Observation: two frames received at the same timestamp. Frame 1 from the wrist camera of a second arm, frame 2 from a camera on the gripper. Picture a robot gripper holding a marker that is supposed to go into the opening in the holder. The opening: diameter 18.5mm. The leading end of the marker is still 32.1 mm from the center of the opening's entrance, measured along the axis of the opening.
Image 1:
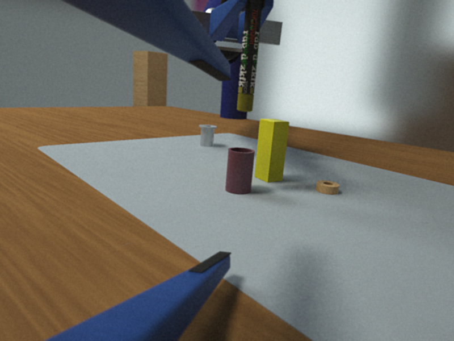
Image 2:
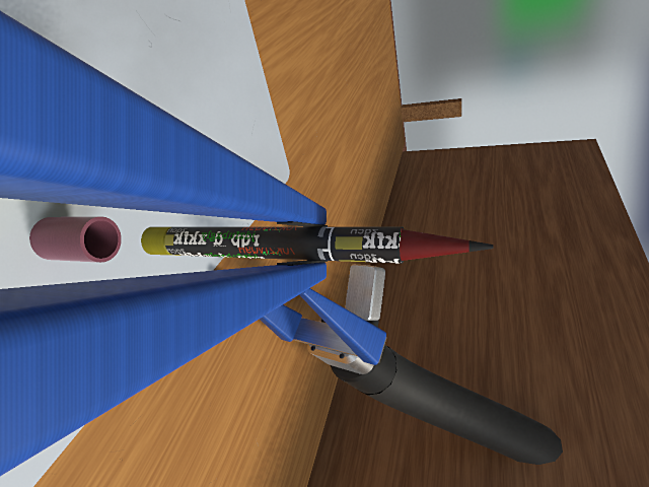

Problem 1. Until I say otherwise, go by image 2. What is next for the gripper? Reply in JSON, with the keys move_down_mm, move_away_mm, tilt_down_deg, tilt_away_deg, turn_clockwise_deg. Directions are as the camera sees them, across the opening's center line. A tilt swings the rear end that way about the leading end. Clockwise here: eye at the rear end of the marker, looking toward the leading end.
{"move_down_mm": 0.0, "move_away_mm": 1.3, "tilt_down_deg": 0, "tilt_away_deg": 0, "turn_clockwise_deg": 0}
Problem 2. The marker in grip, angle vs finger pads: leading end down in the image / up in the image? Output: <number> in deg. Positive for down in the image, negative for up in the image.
-1
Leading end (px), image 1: (244, 111)
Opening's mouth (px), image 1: (241, 150)
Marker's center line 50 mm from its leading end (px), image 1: (250, 45)
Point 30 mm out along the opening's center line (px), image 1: (244, 113)
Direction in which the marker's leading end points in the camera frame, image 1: [-0.08, 0.97, 0.25]
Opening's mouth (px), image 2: (101, 239)
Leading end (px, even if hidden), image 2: (150, 240)
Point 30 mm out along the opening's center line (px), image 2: (149, 240)
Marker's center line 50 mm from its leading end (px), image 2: (245, 242)
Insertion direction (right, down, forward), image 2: [-0.93, -0.02, 0.36]
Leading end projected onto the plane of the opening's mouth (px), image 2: (99, 239)
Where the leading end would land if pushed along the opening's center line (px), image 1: (241, 149)
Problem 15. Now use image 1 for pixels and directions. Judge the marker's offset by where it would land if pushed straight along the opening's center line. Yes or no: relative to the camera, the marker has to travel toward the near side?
Yes
